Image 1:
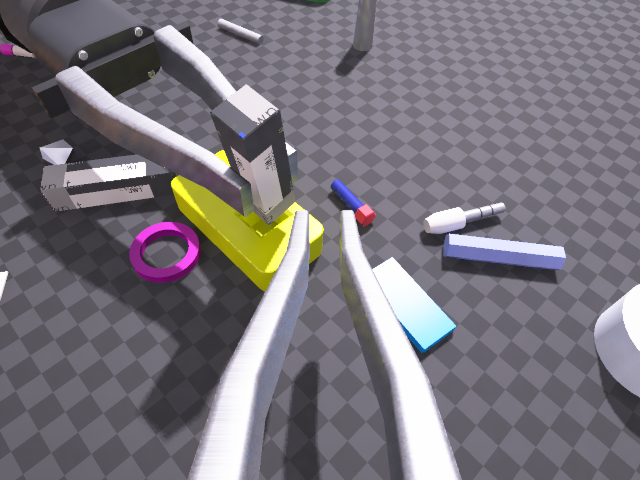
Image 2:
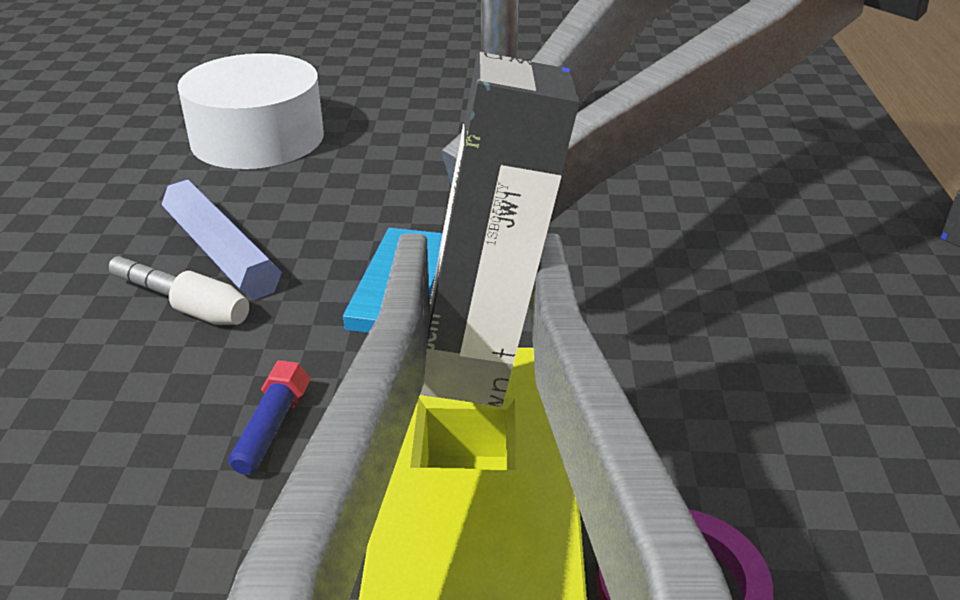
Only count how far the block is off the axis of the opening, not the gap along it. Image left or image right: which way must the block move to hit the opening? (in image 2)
Image right
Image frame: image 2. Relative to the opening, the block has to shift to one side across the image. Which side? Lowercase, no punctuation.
right
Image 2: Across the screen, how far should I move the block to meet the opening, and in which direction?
1 mm to the right
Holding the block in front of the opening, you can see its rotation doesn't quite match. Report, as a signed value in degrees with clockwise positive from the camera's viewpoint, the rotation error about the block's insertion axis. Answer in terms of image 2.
-2 degrees
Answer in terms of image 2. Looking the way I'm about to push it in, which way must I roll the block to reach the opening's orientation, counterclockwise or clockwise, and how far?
Clockwise, 2°.
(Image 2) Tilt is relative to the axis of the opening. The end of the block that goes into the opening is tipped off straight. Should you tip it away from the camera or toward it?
away
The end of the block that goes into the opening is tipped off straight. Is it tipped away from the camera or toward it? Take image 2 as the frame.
toward
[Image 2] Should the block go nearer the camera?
Yes
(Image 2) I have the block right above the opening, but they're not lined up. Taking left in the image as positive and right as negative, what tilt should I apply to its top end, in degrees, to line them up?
11°
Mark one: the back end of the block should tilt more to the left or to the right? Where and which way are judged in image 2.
left
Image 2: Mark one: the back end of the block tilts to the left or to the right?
right
